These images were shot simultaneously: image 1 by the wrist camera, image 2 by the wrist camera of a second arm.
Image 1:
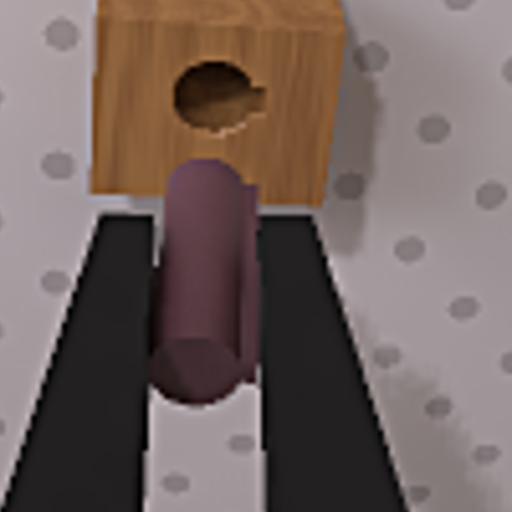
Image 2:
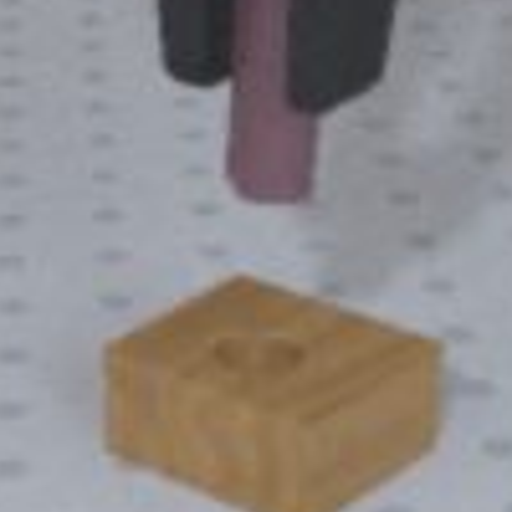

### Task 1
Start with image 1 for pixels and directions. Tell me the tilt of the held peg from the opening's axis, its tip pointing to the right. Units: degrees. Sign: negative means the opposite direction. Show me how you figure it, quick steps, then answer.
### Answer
Tip at [205, 190]
30 mm back along its center line: [196, 333]
If it were straight, that would be at [204, 328]
The difference has a component of 8.1 px to the left
At about 8.35 px/mm, that's 8.1 / 8.35 = 1.0 mm
Its tail end leans asin(1.0 / 30) = 2° that way, so its tip points to the right
Answer: 2
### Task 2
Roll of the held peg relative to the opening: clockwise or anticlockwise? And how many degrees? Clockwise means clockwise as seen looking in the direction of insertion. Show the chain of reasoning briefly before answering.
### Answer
Across its tip, its midline runs from [159, 189] to [251, 192]
Matched to the opening, that would run from [159, 187] to [251, 194]
So it's rolled about 4° anticlockwise
Answer: 4° anticlockwise
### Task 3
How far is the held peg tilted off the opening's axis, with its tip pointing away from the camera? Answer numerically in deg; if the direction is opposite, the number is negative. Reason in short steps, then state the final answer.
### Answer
If it were straight, the held peg would be seen about 33° from end-on
It's seen about 35° from end-on
Its tail end leans 35 - 33 = 2° further from the camera, so its tip points nearer to the camera
Answer: -2
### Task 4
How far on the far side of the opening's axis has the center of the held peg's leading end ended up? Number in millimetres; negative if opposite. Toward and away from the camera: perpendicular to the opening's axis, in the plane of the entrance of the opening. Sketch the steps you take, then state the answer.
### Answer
Image 1: tip at [205, 190], opening at [214, 98]
Image 2: tip at [273, 189], opening at [258, 352]
Let g be the gap along the axis, d the offset away from image 1's camera, and s the offset to the right in image 1
s ≈ -1.3 mm
In image 1 it looks 12.8 mm out along the axis: 0.49 g + 0.87 d + 0.01 s = 12.8
In image 2 it looks 22.4 mm out along the axis: 0.89 g + 0.39 d + 0.26 s = 22.4
Solving: g = 25.4 mm, d = 0.4 mm
Answer: 0.4
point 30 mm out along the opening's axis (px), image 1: [214, 207]
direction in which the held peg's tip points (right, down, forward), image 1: [0.03, -0.53, 0.85]
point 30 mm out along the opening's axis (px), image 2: [265, 158]
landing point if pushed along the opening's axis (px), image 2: [266, 354]
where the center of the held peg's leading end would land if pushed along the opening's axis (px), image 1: [206, 99]
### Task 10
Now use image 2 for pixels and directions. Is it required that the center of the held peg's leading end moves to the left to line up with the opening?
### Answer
yes
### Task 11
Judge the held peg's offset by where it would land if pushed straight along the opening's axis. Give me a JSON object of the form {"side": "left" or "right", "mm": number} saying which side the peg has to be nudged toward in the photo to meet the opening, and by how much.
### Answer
{"side": "left", "mm": 1.2}
